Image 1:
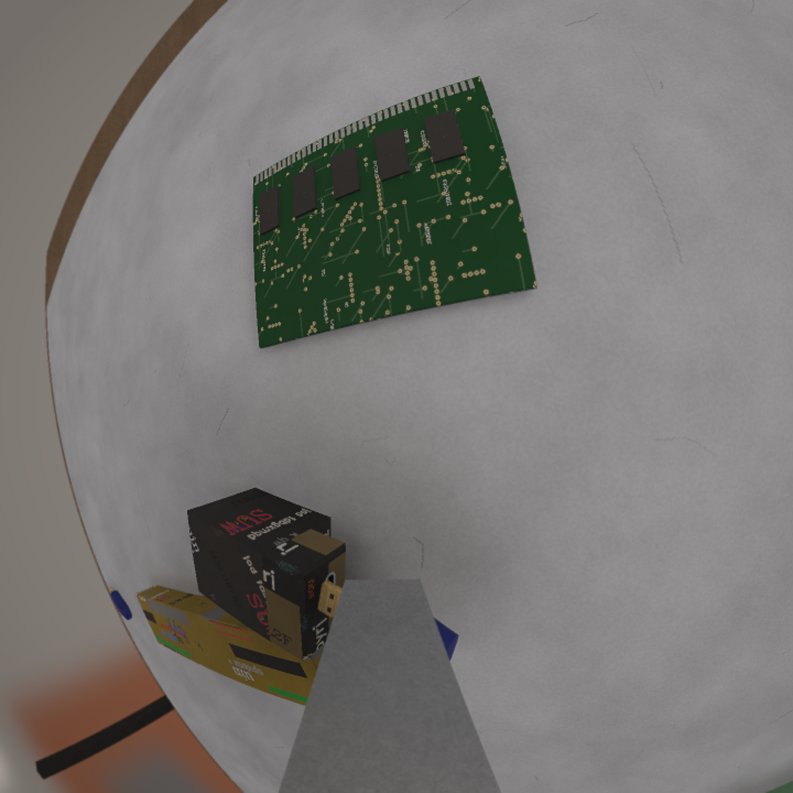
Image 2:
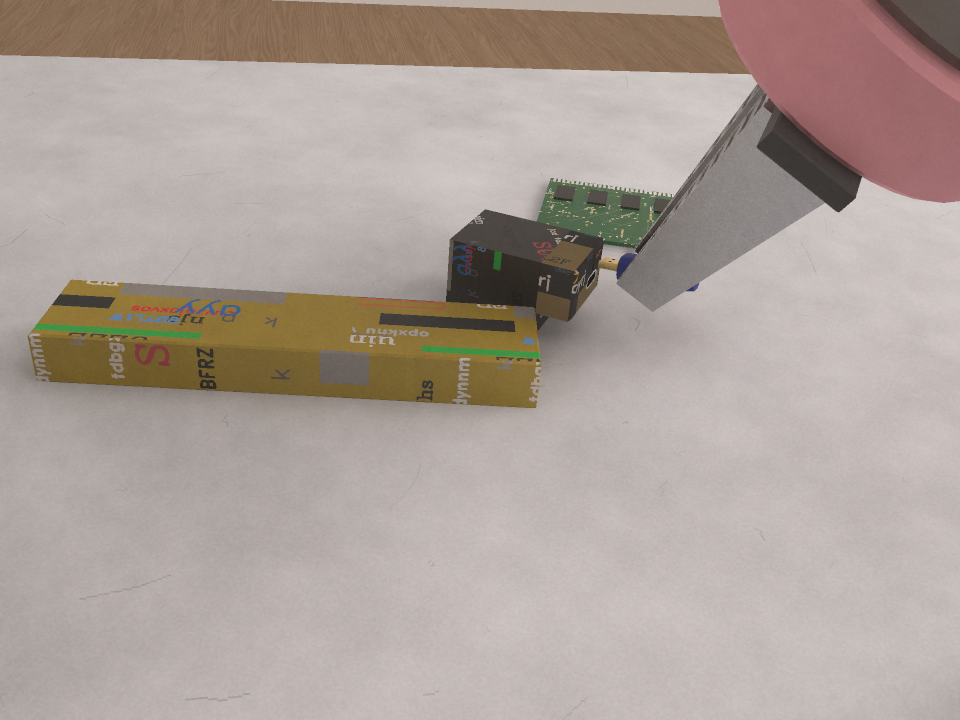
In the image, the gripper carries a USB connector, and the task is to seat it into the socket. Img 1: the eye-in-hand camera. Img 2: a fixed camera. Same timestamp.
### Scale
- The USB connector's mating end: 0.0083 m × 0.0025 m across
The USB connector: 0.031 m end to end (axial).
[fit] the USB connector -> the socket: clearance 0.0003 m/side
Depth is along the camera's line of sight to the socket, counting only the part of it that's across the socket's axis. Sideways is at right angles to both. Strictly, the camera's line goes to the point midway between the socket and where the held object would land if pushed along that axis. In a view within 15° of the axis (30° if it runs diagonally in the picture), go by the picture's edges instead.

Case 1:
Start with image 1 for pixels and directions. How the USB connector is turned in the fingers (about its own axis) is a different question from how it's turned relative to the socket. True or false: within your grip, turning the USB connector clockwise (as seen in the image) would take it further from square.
True
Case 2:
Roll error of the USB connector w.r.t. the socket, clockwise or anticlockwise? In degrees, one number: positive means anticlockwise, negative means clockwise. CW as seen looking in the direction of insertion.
-12
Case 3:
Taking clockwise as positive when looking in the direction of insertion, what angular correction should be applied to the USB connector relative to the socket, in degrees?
-12°
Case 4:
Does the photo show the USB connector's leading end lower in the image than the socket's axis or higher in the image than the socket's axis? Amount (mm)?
Lower, 2.1 mm
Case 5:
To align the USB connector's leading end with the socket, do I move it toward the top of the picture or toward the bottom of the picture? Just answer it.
Up
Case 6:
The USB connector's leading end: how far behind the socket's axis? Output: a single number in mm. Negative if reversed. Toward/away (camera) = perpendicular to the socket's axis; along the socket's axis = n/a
-5.6
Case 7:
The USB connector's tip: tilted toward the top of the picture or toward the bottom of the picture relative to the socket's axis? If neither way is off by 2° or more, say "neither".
Up
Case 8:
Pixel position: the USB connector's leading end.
(322, 595)
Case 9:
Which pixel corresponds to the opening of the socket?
(330, 589)
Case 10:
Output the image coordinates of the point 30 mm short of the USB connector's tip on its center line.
(442, 653)
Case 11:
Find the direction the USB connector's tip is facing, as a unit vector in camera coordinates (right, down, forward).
[-0.85, -0.16, 0.50]
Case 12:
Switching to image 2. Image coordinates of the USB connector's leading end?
(601, 262)
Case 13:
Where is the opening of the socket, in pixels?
(591, 278)
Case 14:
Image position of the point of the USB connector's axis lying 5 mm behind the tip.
(616, 265)
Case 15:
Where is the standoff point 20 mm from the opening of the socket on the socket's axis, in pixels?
(651, 294)
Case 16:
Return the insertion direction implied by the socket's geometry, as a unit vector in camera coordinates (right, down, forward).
[-0.91, -0.27, 0.30]
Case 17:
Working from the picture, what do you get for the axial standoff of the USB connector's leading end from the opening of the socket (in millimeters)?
1.8 mm
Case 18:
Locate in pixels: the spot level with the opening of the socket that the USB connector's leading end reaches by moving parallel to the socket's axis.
(595, 261)
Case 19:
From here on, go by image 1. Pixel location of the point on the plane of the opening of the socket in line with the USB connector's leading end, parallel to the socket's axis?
(316, 592)
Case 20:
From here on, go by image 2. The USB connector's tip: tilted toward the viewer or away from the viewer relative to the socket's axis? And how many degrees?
Away, 3°
